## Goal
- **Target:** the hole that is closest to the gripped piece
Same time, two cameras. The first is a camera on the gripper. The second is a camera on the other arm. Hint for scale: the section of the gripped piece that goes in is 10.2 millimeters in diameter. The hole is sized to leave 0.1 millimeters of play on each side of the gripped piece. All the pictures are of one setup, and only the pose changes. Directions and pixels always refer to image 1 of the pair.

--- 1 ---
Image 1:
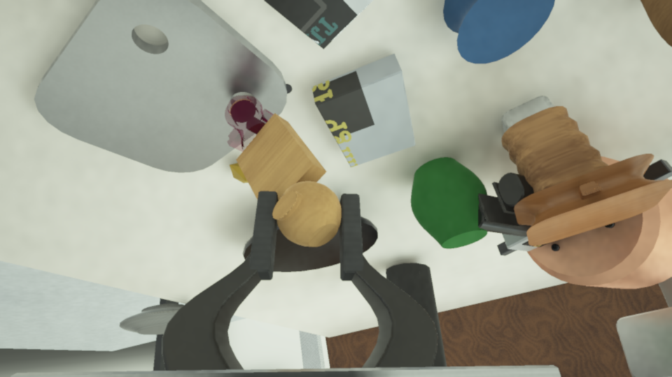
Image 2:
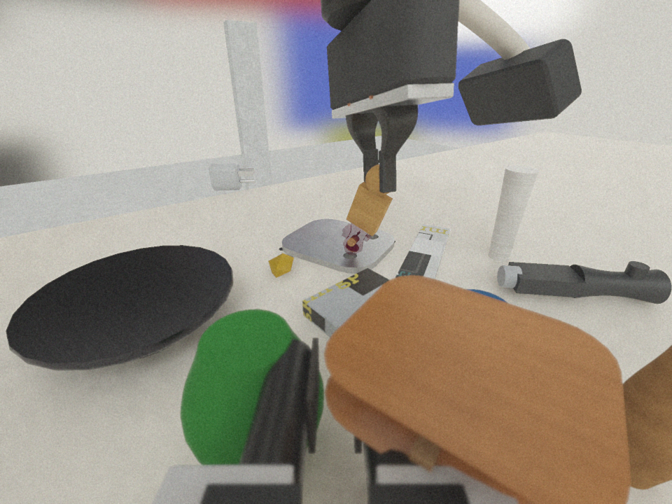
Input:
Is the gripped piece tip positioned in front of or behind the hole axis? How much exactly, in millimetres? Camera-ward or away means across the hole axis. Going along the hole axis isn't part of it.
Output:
in front, 0.7 mm
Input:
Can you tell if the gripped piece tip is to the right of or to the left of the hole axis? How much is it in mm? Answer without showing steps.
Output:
left, 1.6 mm
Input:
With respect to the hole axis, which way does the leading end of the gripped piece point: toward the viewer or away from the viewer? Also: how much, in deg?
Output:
away, 13°
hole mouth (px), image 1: (243, 101)
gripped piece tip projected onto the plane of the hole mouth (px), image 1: (239, 100)
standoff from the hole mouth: 3.3 mm

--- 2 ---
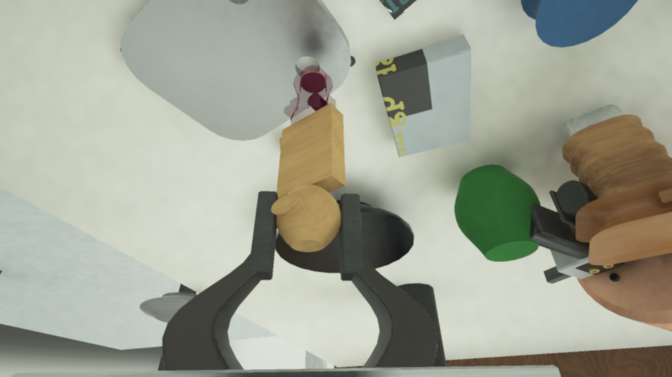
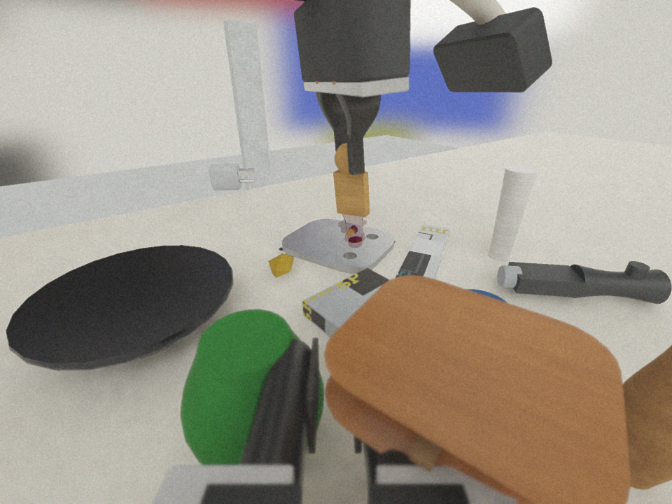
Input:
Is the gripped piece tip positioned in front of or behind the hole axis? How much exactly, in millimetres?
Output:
in front, 3.1 mm
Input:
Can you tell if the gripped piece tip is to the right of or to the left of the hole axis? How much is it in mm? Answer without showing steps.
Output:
right, 2.5 mm
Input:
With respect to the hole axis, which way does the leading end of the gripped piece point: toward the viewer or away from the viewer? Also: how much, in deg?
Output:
toward, 5°
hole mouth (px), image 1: (307, 67)
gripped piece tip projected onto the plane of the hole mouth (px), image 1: (313, 61)
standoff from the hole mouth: 9.9 mm

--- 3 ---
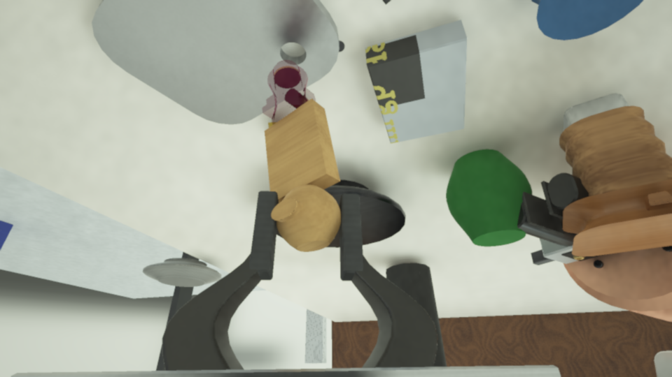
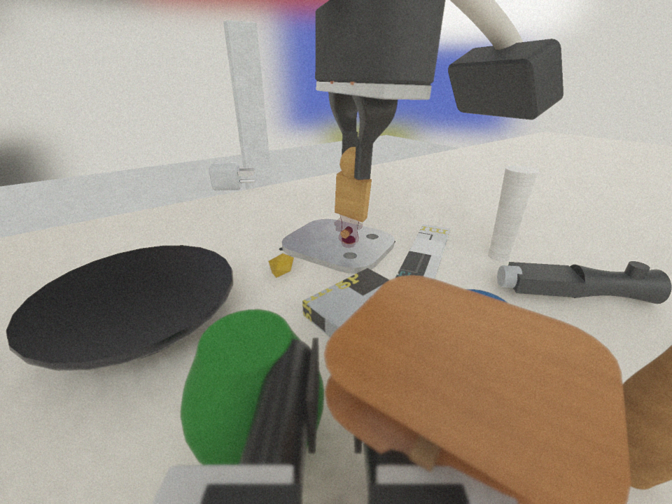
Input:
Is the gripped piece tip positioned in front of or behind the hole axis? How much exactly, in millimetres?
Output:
behind, 1.0 mm
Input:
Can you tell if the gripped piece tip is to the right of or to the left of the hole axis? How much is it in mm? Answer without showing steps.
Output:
left, 2.1 mm
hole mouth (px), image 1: (293, 54)
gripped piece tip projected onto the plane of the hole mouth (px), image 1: (287, 55)
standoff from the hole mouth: 8.7 mm

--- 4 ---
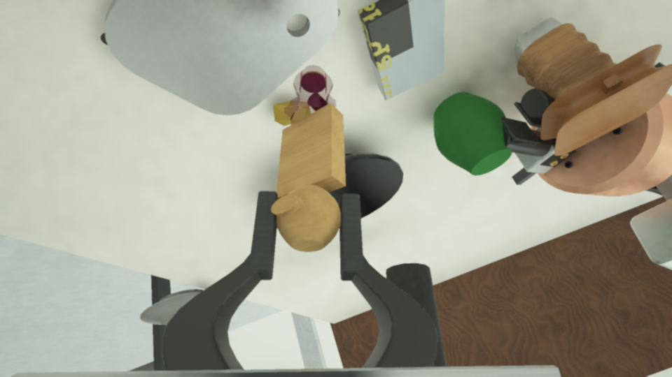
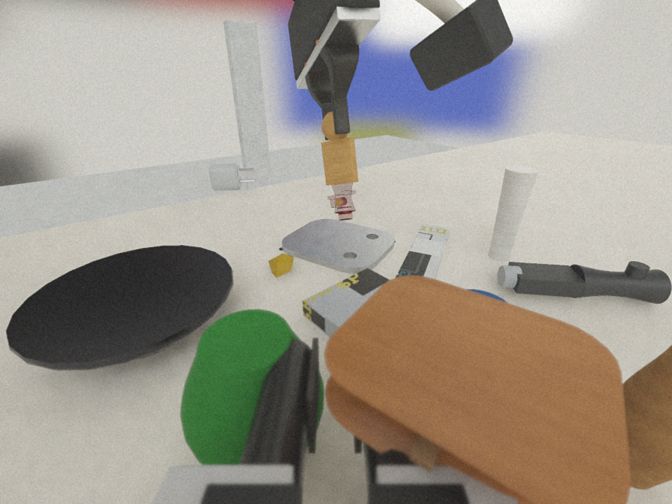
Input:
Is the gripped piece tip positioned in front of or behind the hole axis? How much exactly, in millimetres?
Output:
behind, 2.4 mm
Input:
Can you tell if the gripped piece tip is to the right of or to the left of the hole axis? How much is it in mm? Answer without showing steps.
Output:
left, 2.5 mm
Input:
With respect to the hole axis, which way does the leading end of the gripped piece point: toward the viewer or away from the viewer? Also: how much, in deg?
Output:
away, 5°
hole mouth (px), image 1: (298, 25)
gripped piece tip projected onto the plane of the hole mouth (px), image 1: (295, 33)
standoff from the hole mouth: 29.0 mm
